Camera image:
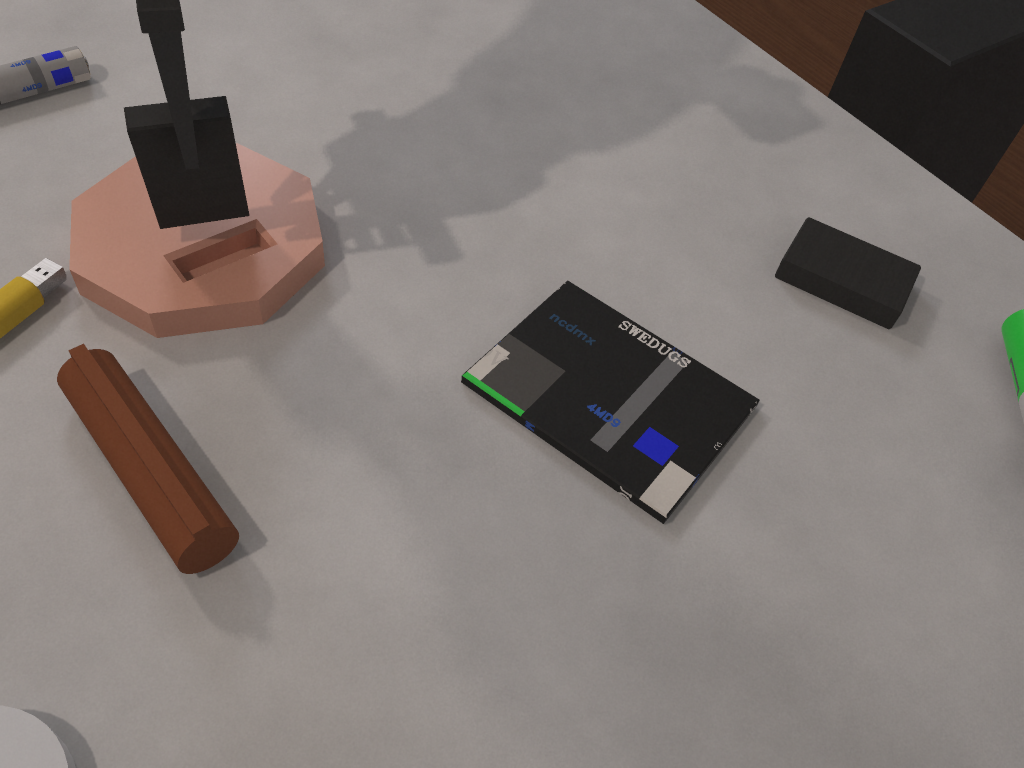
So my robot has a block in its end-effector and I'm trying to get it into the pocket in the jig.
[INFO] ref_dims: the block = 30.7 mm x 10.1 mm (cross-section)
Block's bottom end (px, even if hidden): (203, 212)
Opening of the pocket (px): (221, 249)
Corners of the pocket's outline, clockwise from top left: (170, 256), (254, 223), (270, 242), (185, 277)
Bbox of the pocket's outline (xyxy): [170, 223, 270, 277]
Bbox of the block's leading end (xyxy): [159, 197, 247, 228]
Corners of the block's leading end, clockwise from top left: (159, 209), (243, 197), (247, 216), (162, 228)
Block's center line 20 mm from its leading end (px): (193, 174)
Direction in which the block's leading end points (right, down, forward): [-0.13, 0.47, 0.88]
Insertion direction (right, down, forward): [-0.09, 0.60, 0.79]
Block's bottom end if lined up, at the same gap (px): (216, 230)
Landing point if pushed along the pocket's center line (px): (208, 232)

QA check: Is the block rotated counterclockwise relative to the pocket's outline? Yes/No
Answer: No

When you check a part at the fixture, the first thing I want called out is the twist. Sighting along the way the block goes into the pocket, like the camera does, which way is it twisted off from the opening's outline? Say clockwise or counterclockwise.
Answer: clockwise

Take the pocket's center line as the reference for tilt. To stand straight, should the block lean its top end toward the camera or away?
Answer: away

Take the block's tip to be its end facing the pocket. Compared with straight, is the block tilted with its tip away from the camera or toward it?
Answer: It's tilted with its tip away from the camera.

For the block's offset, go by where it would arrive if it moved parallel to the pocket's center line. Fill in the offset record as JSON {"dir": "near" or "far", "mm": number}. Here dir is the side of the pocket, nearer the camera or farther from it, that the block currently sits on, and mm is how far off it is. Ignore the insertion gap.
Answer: {"dir": "far", "mm": 10.1}

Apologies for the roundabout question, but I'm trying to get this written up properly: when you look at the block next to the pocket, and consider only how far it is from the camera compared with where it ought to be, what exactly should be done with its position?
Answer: Move it closer to the camera
